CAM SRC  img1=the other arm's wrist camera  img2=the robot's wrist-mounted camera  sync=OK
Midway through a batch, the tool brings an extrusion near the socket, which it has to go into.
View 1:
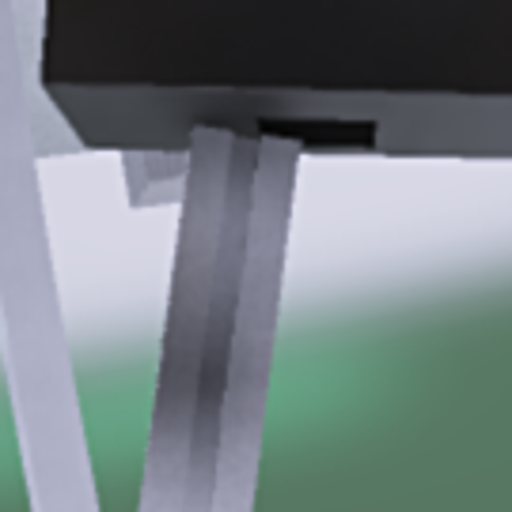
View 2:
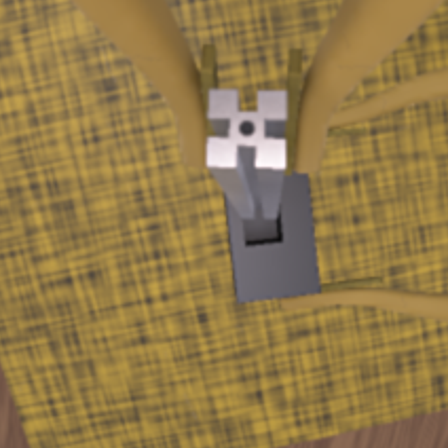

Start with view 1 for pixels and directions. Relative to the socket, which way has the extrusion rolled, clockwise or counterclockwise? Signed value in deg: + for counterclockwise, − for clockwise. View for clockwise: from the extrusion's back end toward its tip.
-8
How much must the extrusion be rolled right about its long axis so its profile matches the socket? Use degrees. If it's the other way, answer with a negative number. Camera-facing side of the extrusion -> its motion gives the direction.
-8
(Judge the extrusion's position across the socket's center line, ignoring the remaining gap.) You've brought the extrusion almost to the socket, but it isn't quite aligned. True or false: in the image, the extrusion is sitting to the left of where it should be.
True
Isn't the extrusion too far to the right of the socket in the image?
No
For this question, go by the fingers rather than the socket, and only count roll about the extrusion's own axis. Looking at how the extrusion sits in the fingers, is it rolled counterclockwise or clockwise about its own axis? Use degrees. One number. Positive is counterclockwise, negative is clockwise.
+1
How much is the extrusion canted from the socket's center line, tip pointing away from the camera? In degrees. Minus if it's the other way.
-4
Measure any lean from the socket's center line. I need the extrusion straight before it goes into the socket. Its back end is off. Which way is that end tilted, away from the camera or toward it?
Away from the camera.
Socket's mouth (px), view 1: [317, 133]
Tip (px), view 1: [244, 141]
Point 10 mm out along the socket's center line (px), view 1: [314, 236]
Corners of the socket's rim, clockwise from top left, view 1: [255, 117], [377, 120], [374, 148], [261, 145]
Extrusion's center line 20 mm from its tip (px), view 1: [214, 349]
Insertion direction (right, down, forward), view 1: [0.02, -0.97, 0.24]
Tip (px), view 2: [259, 201]
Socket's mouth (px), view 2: [262, 225]
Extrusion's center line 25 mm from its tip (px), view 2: [258, 194]
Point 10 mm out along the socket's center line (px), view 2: [264, 227]
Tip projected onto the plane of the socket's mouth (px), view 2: [259, 201]
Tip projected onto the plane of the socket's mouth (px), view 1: [244, 131]
